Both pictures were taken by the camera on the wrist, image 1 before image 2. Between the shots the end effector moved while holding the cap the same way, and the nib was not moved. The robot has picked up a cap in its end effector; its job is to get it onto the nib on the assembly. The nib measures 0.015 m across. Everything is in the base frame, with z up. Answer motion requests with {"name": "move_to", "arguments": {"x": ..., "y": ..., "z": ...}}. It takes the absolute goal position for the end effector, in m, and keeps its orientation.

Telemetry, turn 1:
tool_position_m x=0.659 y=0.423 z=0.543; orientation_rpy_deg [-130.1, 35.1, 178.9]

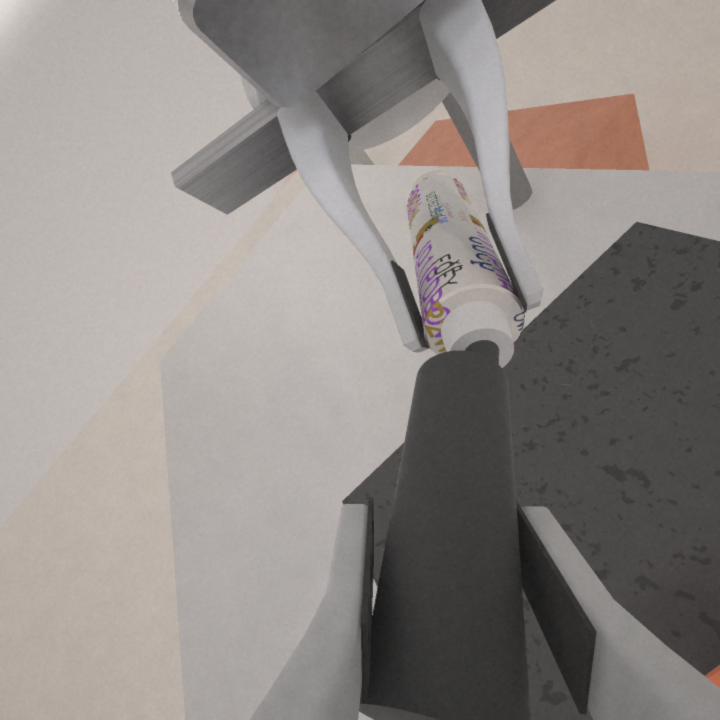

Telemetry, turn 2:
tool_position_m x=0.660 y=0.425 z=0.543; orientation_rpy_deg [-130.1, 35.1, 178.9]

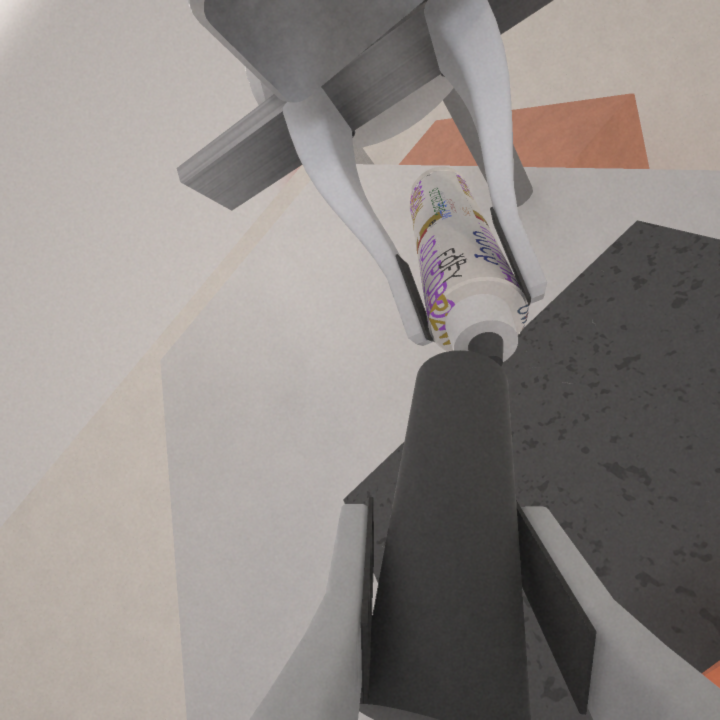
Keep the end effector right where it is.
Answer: {"name": "move_to", "arguments": {"x": 0.660, "y": 0.425, "z": 0.543}}
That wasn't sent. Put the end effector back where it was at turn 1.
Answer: {"name": "move_to", "arguments": {"x": 0.659, "y": 0.423, "z": 0.543}}
